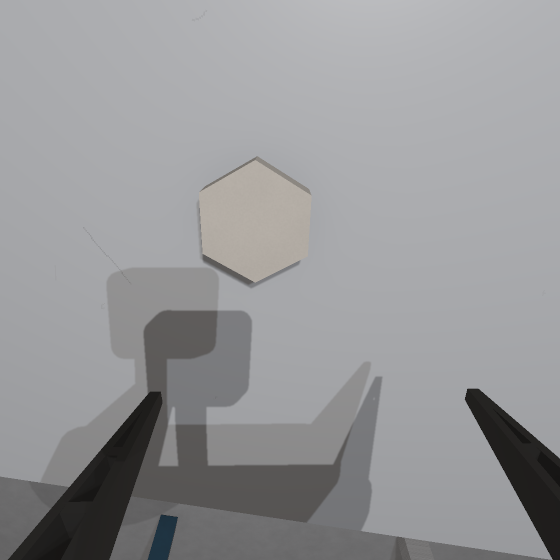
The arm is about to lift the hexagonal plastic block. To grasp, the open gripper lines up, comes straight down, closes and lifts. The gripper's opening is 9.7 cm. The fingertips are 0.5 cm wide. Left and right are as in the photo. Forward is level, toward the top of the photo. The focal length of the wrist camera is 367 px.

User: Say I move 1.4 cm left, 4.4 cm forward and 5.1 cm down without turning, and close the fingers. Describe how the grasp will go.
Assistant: It's held firmly, and lifts cleanly.
